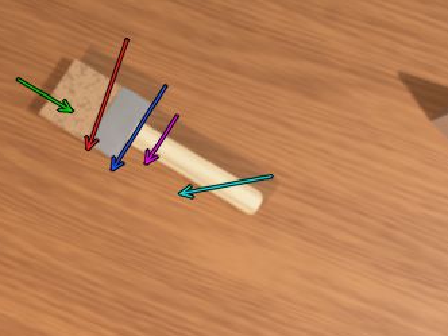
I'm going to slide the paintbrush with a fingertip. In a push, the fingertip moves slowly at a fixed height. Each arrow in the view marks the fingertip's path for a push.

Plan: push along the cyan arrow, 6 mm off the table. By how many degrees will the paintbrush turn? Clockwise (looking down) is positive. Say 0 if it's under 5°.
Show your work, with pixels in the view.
The push goes from [271, 176] to [180, 193].
In the view, it goes mostly left.
The center of mass is at [134, 132].
The push's line passes below the center of mass.
Pushing left, below the center of mass, turns it clockwise.
Answer: 24
